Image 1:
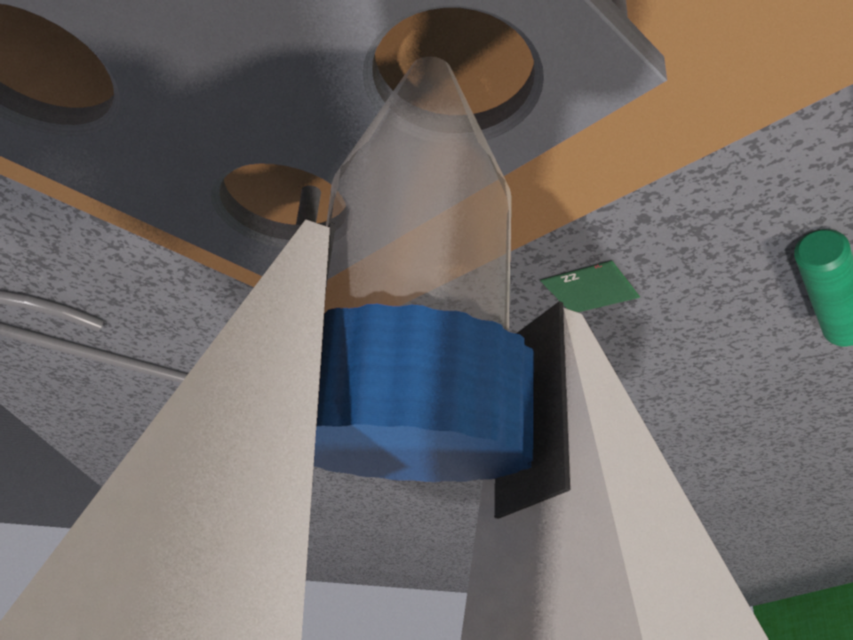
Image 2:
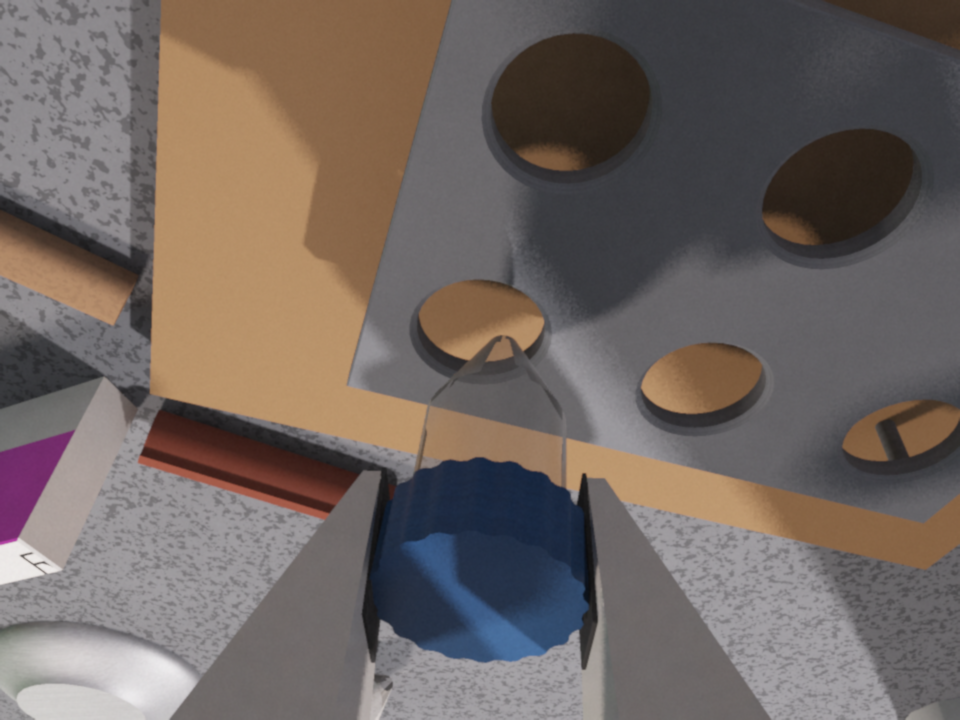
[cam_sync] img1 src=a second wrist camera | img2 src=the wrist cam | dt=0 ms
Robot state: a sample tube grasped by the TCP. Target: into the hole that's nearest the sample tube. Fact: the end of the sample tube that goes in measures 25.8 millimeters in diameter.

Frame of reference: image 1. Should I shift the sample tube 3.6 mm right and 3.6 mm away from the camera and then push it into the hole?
Not yet. Tilt the sample tube's rear end 6 deg toward the camera, pivoting on its tip. Then make that move, and slide it straight in.
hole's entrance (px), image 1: (452, 82)
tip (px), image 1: (430, 71)
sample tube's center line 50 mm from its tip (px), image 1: (407, 375)
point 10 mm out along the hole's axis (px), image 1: (449, 129)
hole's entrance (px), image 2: (480, 334)
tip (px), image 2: (503, 347)
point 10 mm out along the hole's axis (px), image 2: (478, 368)
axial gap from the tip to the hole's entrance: 1.7 mm
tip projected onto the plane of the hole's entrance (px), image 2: (503, 342)
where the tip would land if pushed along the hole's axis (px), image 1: (431, 63)
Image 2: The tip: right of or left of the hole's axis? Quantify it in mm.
right, 4.8 mm
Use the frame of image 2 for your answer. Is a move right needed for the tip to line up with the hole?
no
